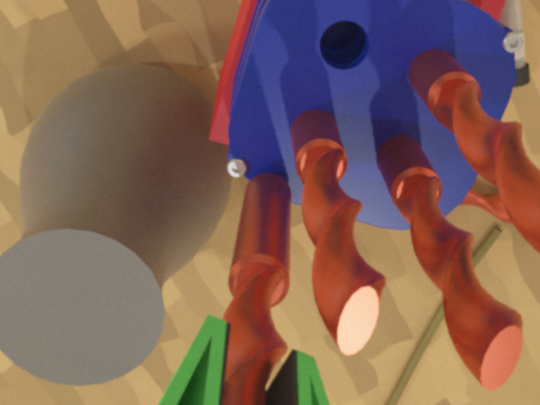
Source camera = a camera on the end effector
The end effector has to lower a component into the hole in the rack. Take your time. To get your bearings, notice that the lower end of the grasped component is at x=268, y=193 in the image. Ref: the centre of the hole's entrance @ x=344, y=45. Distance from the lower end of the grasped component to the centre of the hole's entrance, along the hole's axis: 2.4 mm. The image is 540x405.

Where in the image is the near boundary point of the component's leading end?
x=264, y=176

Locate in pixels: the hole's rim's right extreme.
x=368, y=40

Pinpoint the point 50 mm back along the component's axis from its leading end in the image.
x=259, y=278

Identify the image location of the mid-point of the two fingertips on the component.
x=237, y=376

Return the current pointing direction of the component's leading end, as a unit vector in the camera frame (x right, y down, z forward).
[0.01, -0.30, 0.95]

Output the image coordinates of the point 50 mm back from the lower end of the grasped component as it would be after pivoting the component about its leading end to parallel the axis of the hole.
x=272, y=292

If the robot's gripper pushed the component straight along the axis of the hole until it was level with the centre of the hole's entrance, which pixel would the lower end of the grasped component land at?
x=268, y=189

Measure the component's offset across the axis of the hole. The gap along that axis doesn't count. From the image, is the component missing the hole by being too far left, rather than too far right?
Yes

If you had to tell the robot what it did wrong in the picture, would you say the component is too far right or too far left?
I'd say it's too far left.

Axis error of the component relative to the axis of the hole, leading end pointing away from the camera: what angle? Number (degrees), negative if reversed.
+4

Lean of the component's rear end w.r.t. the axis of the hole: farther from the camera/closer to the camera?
Closer

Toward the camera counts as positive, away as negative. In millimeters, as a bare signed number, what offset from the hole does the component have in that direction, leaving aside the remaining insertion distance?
-32
